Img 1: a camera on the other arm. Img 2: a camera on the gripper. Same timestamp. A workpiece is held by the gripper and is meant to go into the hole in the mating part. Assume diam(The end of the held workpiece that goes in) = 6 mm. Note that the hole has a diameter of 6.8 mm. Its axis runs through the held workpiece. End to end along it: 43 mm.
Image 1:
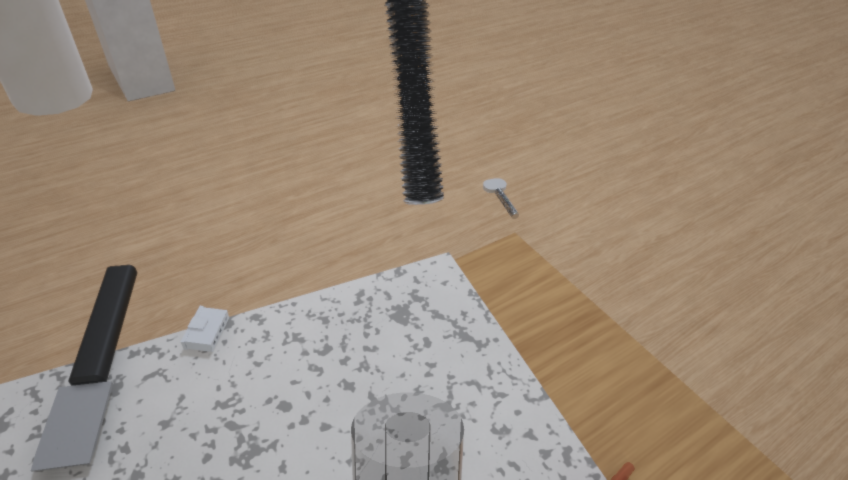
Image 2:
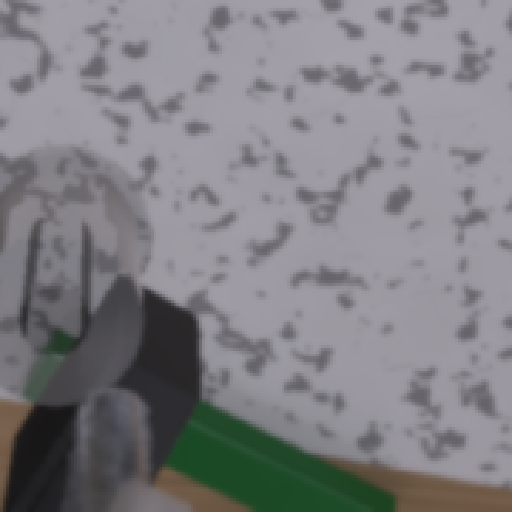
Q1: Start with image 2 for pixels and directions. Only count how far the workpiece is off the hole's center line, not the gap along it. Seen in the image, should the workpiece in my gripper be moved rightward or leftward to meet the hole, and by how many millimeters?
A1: Leftward, 5.1 mm
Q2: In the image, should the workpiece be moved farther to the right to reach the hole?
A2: No
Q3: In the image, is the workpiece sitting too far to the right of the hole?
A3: Yes
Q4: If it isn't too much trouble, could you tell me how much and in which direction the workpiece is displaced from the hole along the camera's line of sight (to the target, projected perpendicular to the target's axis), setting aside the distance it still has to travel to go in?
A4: 5.6 mm toward the camera
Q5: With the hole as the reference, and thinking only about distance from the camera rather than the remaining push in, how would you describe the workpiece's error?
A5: Closer to the camera than the target
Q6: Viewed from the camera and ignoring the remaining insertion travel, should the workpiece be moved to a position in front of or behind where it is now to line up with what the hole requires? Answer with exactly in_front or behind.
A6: behind
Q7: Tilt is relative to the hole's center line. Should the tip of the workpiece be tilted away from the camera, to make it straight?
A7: No
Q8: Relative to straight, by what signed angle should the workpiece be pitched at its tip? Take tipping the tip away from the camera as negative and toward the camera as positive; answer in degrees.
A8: +8°
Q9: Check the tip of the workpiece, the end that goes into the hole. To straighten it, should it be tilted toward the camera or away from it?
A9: Toward the camera
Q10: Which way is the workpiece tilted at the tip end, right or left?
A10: Right
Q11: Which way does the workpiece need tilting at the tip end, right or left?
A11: Left
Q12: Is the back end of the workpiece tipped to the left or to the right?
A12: left
